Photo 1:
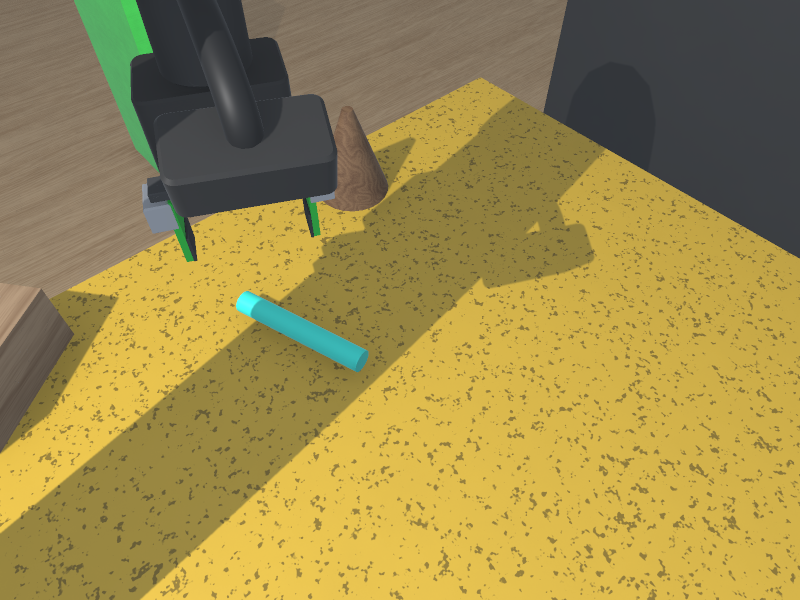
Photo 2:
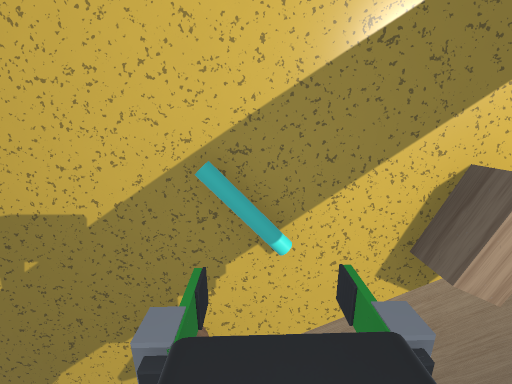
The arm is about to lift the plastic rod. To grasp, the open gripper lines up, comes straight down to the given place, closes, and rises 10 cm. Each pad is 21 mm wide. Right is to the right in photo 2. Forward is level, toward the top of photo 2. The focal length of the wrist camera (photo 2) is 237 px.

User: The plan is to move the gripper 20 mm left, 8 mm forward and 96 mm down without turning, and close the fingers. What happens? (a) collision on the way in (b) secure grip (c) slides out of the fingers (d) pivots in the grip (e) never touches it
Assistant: b

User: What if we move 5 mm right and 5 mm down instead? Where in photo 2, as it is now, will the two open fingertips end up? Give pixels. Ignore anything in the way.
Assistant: (218, 278) and (343, 275)

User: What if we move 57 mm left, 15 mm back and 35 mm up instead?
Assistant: (45, 378) and (220, 373)

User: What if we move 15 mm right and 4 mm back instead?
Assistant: (237, 290) and (365, 287)

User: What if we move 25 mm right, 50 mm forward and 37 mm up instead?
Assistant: (257, 223) and (468, 219)
